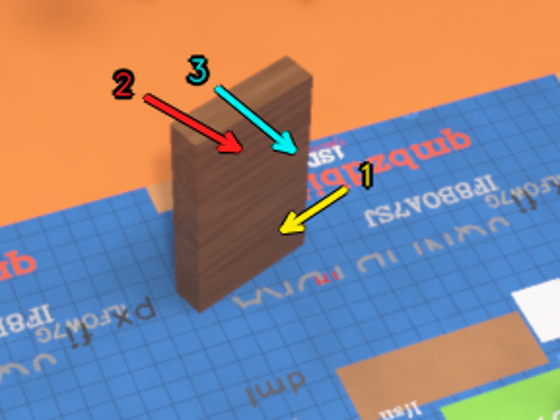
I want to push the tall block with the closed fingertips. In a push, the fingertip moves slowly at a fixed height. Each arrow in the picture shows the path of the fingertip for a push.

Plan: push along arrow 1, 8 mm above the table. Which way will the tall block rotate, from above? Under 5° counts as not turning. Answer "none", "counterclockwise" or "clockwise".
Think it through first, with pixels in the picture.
The push goes from (344, 190) to (283, 229).
In the picture, it goes mostly left.
The center of mass is at (241, 188). Projected to the push's height, it's at (241, 257).
The push's line passes through the center of mass.
Pushing left, through the center of mass, slides it with almost no turn.
Answer: none
